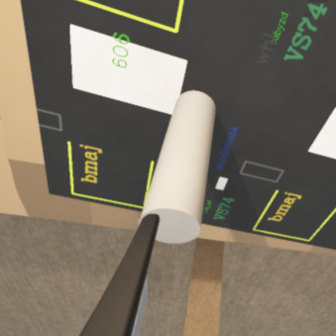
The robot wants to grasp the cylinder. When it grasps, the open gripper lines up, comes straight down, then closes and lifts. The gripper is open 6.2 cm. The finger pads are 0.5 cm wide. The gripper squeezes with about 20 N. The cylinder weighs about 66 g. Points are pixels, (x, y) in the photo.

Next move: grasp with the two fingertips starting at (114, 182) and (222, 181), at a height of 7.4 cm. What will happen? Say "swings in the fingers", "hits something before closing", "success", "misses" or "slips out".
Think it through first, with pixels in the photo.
Way in: clear.
The fingers overlap it by 3.2 cm from their tips.
Width at the pads: 3.1 cm
Once gripped, the pads press on it head-on.
Weight: about 66 g
Center of mass: (185, 156), 0.1 cm horizontally from the middle of where it's gripped
The pads can hold that.
Answer: success
